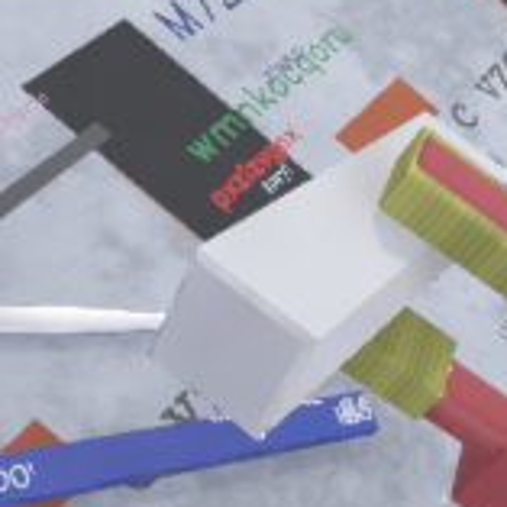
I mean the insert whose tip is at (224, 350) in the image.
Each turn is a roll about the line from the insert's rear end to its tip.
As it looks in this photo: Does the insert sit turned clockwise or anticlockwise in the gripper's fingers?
anticlockwise
